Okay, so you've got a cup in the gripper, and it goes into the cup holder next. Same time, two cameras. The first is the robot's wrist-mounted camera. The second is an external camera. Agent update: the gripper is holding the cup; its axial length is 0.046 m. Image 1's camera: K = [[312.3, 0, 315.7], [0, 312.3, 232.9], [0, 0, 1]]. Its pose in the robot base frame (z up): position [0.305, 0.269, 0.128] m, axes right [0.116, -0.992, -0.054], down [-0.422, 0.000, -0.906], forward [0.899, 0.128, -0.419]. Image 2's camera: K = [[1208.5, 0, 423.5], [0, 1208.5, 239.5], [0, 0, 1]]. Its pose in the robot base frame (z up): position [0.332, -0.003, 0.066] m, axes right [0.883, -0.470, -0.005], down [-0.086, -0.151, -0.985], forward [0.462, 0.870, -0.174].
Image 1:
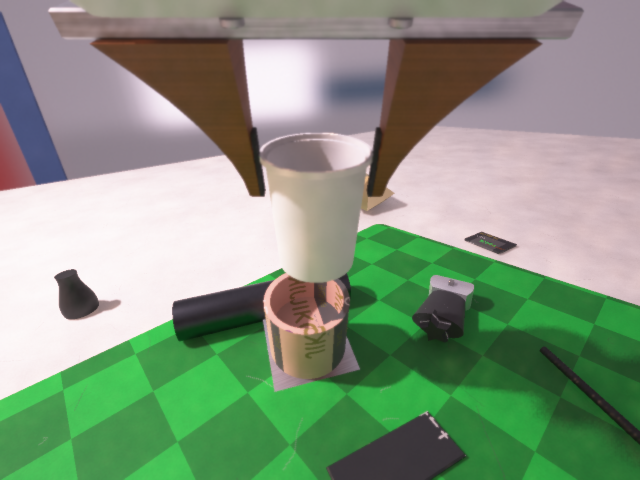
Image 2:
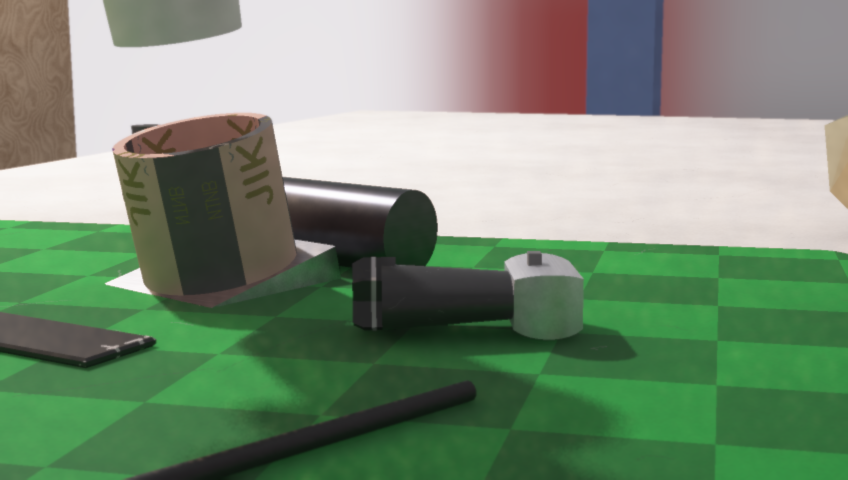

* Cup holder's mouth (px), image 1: [306, 297]
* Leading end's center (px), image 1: [316, 257]
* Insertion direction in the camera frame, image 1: [0.00, 0.80, 0.59]
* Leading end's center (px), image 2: [178, 35]
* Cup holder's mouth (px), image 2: [192, 133]
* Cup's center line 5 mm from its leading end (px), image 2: [174, 14]
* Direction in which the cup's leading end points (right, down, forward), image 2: [0.12, 0.94, 0.31]
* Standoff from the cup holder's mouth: 25 mm
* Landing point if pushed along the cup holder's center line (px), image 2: [199, 136]
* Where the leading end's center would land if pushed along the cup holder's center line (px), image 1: [316, 298]

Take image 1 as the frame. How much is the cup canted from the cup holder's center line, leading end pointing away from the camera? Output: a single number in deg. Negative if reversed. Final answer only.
-2

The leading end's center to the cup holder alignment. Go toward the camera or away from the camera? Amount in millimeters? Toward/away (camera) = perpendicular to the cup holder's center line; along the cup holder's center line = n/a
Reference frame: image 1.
0 mm

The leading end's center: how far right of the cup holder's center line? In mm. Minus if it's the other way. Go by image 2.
1

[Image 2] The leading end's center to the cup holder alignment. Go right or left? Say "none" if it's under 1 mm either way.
Left
